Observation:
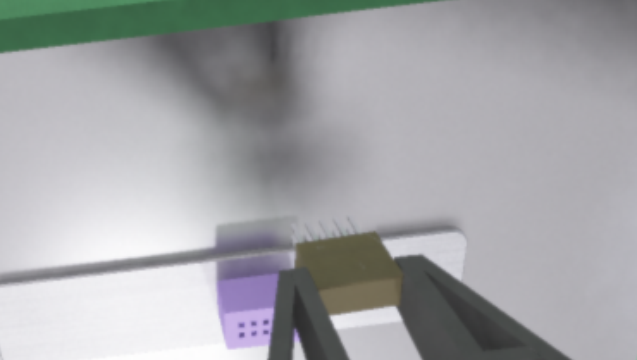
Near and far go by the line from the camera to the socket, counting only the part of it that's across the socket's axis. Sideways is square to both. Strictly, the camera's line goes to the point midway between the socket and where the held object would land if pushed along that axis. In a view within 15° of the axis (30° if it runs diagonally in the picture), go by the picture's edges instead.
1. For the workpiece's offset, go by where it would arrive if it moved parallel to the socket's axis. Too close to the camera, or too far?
Too close.
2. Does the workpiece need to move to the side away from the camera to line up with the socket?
Yes
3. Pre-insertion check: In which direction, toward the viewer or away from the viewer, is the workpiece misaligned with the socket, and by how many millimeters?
Toward the viewer, 25.0 mm
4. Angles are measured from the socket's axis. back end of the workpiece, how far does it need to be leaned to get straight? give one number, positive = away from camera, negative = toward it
-5°
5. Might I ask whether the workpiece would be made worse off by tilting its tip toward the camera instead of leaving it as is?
Yes
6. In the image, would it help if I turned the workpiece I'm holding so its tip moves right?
Yes
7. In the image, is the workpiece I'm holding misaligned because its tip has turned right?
No
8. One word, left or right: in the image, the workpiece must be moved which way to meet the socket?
left
